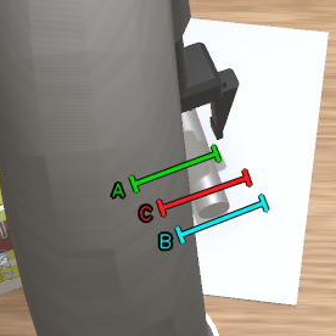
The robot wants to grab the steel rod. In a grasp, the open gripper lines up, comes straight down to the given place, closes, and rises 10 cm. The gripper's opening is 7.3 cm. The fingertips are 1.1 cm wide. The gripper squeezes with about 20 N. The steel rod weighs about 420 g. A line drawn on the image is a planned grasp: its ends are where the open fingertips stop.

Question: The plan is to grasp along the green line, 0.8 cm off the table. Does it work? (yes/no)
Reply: yes
